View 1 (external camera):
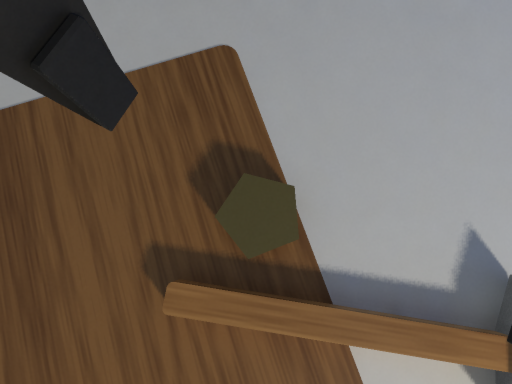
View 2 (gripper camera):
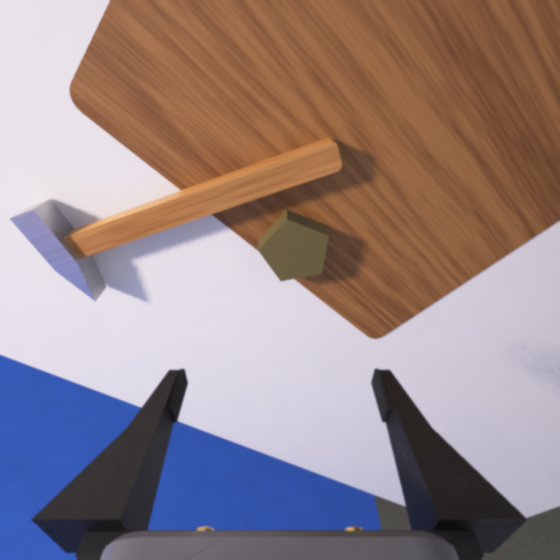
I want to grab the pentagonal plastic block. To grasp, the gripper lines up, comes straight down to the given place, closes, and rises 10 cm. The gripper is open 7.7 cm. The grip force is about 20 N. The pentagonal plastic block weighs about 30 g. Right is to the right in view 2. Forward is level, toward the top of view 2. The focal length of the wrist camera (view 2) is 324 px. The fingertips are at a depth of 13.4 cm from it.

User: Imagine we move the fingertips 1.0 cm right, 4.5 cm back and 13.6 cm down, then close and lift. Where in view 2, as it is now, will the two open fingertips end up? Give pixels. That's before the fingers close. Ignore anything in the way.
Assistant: (245, 280) and (337, 280)

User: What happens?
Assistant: The fingers miss it, and close on air.

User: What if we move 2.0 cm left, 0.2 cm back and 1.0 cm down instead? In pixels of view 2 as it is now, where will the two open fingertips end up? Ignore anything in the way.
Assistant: (146, 361) and (320, 361)

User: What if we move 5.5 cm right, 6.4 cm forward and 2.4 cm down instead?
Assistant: (324, 206) and (534, 206)

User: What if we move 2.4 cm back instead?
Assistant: (195, 410) and (363, 410)
